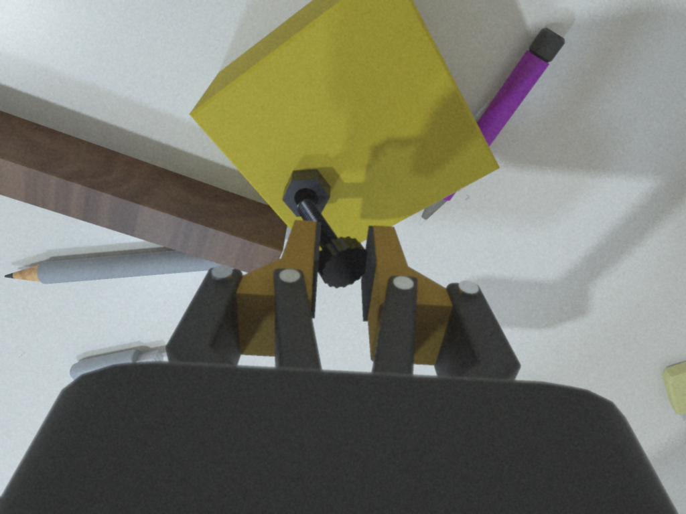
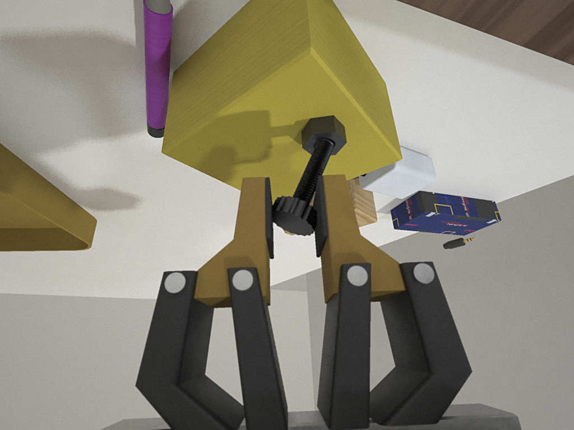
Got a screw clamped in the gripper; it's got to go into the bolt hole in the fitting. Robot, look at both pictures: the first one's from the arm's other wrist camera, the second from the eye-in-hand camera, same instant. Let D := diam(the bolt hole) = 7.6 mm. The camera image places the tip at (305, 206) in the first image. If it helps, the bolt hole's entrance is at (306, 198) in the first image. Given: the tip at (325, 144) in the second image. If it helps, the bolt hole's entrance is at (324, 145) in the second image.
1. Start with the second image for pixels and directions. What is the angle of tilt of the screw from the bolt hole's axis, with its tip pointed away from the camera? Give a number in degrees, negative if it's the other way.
+7
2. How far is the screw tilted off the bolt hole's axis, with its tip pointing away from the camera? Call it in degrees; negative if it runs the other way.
+7
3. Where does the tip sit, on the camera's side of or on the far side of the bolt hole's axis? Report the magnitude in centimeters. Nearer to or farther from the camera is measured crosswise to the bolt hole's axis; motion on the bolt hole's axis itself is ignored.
camera's side, 0.21 cm
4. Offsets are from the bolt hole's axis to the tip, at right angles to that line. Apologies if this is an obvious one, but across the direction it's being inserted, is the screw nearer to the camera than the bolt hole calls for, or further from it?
nearer
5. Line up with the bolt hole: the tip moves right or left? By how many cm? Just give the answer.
left, 0.05 cm
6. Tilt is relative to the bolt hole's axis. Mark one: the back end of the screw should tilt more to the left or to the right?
right
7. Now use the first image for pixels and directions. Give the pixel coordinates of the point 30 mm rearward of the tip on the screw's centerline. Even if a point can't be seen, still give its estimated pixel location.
(344, 264)
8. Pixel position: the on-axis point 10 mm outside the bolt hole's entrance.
(304, 215)
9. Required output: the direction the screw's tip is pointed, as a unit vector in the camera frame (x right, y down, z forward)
[-0.41, -0.60, 0.69]
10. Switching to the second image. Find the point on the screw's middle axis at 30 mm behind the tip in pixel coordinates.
(292, 219)
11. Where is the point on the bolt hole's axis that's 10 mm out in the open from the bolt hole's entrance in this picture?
(327, 170)
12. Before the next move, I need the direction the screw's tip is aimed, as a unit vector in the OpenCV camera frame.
[0.38, -0.83, 0.40]
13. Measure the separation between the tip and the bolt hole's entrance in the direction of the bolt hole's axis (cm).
0.13 cm
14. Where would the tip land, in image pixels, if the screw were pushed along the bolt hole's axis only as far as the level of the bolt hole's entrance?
(325, 141)
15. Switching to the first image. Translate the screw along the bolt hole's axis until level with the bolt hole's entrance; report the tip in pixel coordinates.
(305, 204)
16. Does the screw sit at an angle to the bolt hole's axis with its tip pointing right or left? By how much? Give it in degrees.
left, 24°
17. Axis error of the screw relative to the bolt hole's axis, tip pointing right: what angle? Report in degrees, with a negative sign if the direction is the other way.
-24
